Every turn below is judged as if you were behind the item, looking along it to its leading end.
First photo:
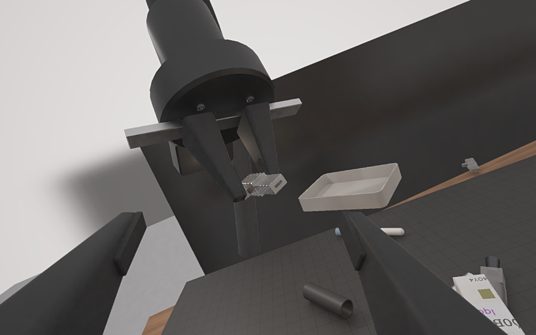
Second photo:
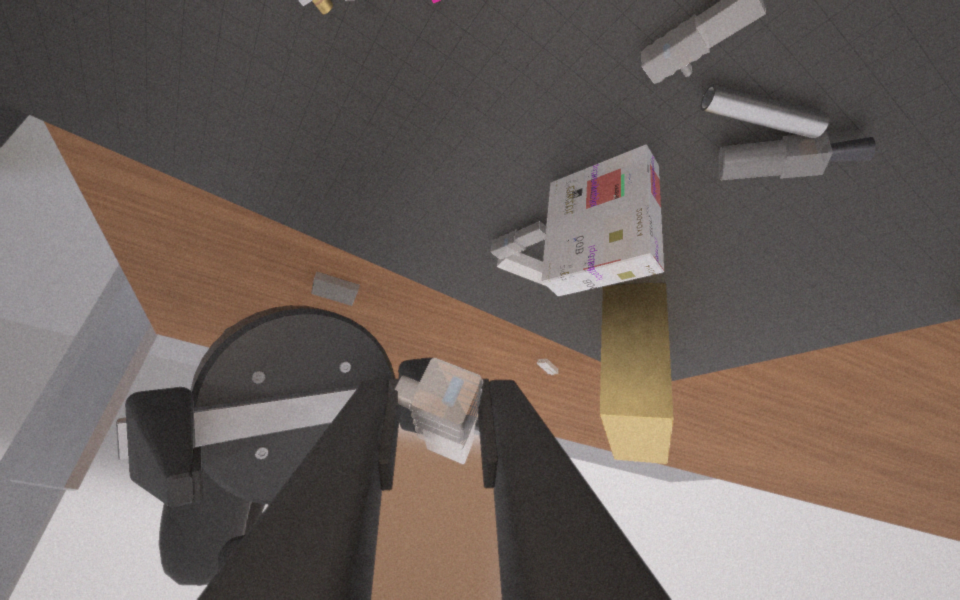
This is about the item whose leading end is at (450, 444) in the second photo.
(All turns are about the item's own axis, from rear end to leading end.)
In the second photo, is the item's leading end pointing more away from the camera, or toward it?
Away
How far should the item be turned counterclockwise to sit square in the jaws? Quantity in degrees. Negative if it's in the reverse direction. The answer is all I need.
24
